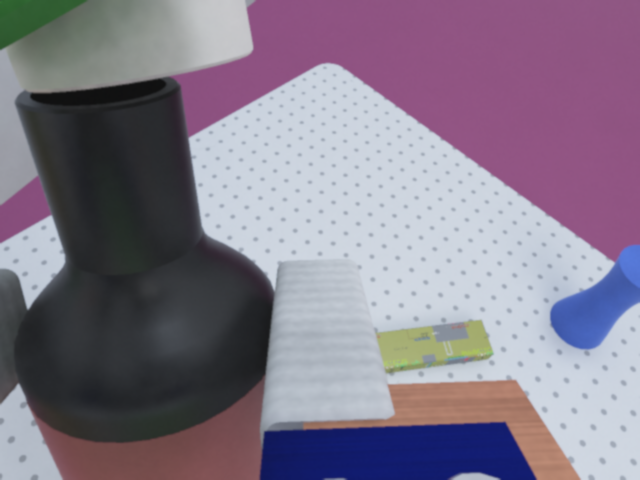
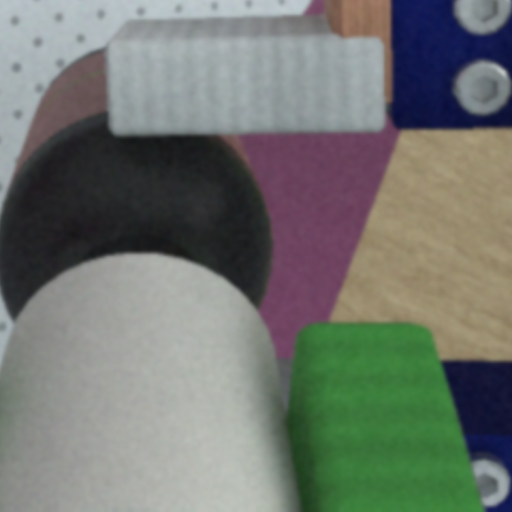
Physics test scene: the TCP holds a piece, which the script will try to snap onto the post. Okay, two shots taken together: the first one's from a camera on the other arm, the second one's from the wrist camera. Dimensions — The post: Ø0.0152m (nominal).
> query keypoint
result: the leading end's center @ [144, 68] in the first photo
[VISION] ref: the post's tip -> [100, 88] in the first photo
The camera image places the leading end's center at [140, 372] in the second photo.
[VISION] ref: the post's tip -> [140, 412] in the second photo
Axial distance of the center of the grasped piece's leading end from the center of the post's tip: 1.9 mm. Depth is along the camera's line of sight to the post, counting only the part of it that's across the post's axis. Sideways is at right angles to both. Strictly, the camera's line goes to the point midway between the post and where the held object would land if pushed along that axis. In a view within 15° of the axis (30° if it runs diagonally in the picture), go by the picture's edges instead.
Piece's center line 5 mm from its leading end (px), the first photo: [128, 11]
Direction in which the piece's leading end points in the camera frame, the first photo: [0.12, 0.88, 0.46]
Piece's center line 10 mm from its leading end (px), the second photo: [134, 475]
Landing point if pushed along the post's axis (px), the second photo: [139, 359]
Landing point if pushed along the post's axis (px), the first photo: [147, 87]
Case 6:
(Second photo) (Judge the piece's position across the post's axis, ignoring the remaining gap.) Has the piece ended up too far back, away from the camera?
No
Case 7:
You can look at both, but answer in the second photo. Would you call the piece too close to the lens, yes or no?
Yes
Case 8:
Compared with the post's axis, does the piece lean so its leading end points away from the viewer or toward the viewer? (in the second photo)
Toward
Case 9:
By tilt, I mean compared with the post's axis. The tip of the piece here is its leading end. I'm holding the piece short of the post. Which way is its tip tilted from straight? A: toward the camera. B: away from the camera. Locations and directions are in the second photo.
A
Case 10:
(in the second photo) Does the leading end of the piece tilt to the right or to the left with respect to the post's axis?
Right
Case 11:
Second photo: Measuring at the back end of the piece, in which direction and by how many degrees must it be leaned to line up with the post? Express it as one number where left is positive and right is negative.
-4°
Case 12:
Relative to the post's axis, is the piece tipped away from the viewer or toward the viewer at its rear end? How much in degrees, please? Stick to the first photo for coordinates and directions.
6 deg away
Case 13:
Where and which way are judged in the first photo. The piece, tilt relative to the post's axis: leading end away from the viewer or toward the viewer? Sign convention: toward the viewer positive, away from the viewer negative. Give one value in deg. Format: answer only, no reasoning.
6
